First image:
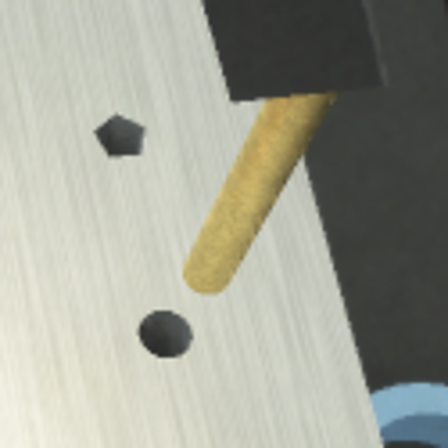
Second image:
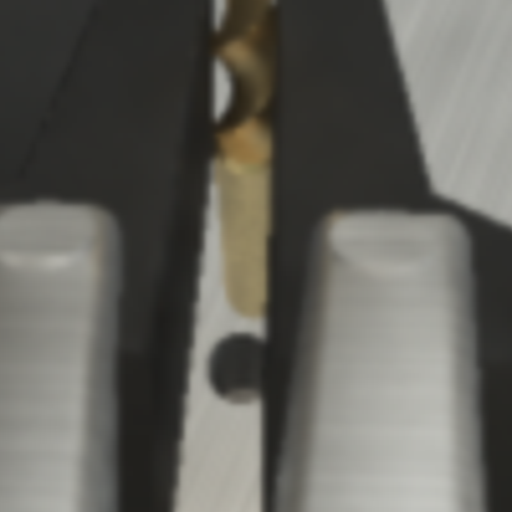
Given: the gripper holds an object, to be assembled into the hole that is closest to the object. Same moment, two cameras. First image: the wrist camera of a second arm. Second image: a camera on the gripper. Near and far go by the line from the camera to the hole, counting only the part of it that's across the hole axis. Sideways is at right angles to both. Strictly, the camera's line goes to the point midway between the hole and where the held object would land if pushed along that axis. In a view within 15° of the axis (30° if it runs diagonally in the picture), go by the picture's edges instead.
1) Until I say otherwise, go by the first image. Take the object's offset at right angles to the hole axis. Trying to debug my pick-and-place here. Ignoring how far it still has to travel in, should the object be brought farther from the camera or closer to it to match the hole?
Farther
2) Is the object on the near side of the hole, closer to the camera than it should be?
Yes
